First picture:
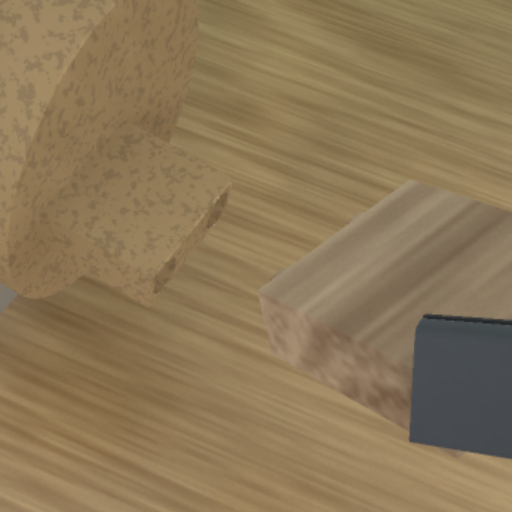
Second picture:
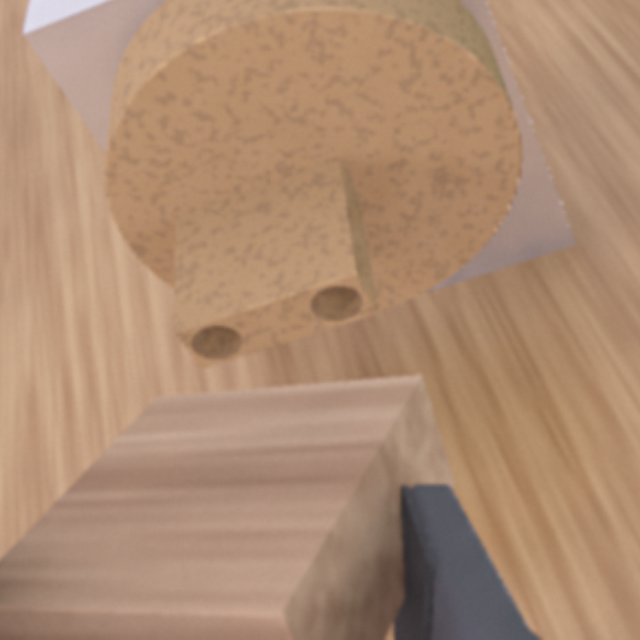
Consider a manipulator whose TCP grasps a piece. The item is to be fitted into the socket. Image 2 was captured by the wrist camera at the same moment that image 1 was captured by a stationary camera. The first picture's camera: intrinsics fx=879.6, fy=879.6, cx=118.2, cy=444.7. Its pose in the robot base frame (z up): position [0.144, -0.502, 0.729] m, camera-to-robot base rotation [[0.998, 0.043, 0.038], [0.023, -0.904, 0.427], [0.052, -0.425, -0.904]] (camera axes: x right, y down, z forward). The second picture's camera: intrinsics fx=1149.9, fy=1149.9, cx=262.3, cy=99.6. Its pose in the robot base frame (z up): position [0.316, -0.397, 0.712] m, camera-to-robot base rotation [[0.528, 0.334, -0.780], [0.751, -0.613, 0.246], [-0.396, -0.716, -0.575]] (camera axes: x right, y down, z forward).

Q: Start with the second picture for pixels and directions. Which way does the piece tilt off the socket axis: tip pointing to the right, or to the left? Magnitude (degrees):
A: Right, 25°
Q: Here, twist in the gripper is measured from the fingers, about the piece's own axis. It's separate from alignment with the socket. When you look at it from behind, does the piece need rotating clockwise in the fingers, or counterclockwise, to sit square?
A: clockwise
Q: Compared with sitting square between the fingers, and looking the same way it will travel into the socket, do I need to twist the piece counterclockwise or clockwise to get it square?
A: clockwise
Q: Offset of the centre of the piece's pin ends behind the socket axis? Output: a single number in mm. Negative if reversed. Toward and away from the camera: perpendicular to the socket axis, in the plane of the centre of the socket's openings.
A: -9.7
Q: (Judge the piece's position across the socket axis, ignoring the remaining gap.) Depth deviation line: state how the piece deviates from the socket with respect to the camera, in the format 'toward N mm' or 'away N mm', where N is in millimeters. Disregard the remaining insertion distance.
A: toward 9.7 mm
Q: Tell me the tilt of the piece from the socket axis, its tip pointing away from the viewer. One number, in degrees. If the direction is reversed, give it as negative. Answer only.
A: 22
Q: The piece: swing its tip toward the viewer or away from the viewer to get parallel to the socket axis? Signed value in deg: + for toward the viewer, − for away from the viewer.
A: 22
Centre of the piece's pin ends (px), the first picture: (318, 257)
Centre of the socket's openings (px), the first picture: (191, 242)
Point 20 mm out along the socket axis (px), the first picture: (263, 283)
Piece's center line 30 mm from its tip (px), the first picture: (423, 302)
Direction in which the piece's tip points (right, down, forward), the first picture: [-0.56, -0.46, 0.69]
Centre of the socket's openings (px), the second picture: (276, 323)
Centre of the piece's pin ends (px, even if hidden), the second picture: (314, 415)
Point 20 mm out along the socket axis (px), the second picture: (282, 414)
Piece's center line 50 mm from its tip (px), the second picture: (160, 633)
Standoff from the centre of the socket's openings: 28.1 mm
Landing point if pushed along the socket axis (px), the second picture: (302, 284)
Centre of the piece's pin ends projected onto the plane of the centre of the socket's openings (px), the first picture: (213, 199)
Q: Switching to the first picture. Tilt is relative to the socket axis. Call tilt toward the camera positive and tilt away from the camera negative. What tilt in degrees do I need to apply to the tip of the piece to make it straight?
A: +33°
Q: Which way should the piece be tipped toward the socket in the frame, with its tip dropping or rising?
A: rising
